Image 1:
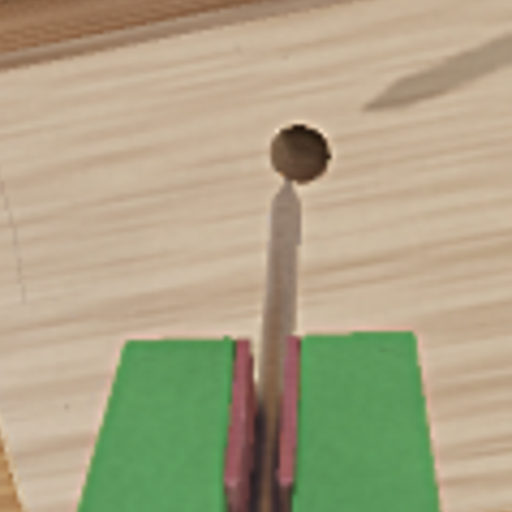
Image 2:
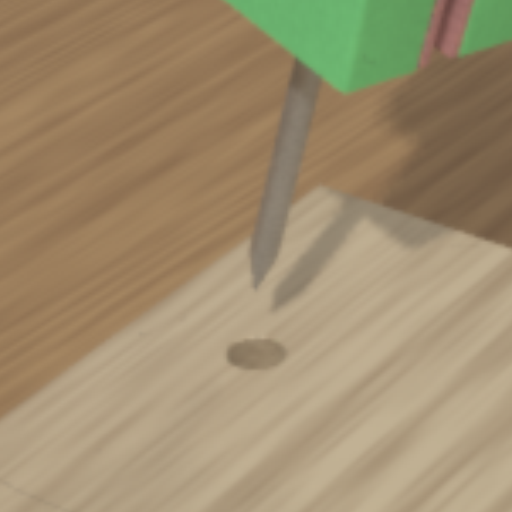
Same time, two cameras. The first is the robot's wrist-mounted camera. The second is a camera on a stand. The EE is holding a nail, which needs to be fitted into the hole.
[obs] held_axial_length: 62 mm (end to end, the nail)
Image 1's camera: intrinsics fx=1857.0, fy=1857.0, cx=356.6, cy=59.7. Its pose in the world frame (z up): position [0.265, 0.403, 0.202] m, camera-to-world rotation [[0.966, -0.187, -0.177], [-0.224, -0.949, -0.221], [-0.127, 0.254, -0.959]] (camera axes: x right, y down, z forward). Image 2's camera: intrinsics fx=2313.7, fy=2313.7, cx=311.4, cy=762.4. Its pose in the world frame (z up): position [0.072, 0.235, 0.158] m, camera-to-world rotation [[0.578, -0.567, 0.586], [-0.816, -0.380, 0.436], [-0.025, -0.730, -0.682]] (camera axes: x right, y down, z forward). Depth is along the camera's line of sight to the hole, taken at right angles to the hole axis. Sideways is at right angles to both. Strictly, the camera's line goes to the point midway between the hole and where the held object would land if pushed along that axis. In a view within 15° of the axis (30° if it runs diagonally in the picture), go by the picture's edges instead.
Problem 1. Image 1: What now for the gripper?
Tilt the nail's rear end 12 degrees left and 8 degrees towards the camera, pivoting on its tip. Then guide it straight in.
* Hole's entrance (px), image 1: (300, 154)
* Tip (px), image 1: (287, 181)
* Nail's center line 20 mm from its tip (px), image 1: (280, 304)
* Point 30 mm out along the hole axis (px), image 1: (243, 265)
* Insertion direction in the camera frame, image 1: [0.13, -0.25, 0.96]
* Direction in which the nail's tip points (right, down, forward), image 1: [0.00, -0.46, 0.89]
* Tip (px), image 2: (255, 288)
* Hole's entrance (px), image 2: (256, 352)
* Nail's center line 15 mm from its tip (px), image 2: (287, 156)
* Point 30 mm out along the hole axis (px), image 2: (242, 69)
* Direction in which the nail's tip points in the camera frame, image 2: [-0.21, 0.66, 0.72]
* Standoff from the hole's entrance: 7 mm
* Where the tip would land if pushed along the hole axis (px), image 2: (258, 353)
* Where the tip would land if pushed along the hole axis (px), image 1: (300, 157)
